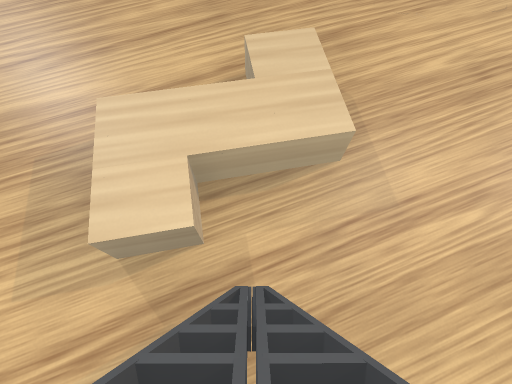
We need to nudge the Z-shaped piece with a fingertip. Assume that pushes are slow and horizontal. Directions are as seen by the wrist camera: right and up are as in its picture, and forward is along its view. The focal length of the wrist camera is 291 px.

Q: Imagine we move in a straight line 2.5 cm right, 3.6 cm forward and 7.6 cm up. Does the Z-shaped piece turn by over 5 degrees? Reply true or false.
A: true
